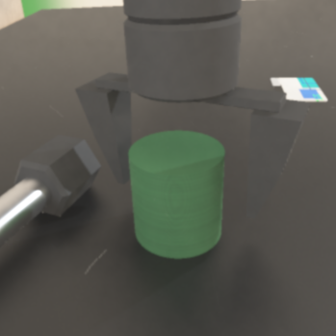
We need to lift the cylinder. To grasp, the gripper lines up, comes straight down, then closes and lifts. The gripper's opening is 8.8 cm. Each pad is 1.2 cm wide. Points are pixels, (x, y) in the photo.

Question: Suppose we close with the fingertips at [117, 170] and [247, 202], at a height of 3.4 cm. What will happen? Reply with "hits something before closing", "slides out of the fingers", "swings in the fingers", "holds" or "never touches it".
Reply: holds
